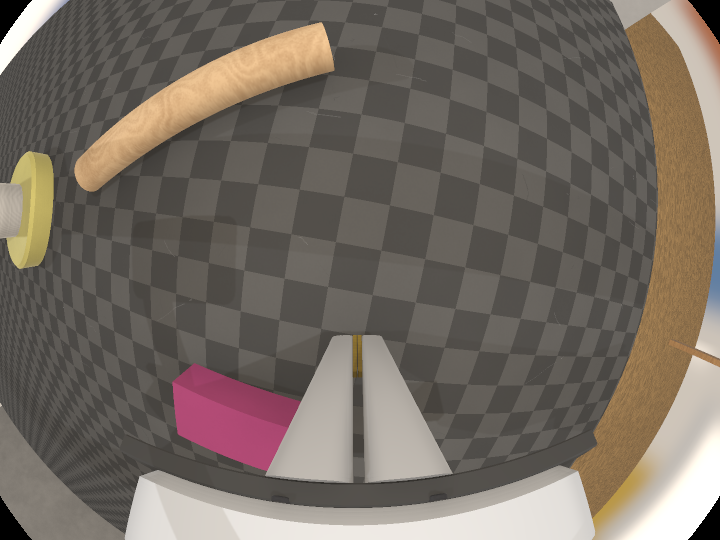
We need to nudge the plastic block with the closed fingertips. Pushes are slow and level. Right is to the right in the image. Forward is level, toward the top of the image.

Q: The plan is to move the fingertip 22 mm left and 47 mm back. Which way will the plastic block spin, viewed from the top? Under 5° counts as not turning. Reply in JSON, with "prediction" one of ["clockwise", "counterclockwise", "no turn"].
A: {"prediction": "clockwise"}
